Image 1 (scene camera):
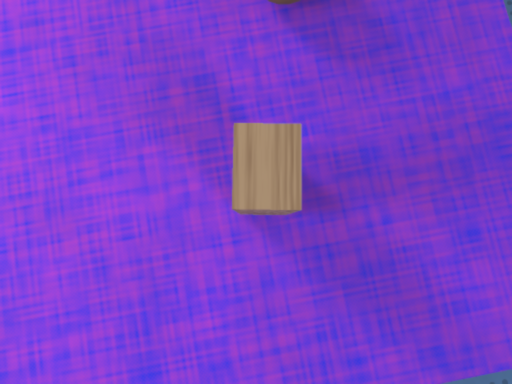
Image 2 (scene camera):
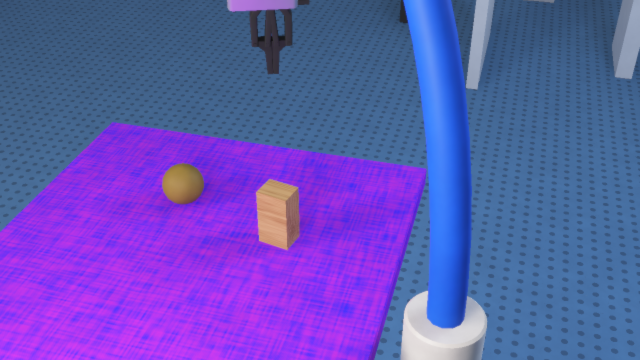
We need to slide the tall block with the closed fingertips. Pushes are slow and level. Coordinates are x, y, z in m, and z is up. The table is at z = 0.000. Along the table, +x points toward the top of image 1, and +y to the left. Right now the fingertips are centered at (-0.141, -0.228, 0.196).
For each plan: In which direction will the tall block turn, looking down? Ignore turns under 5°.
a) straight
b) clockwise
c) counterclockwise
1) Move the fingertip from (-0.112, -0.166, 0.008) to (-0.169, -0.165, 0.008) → b
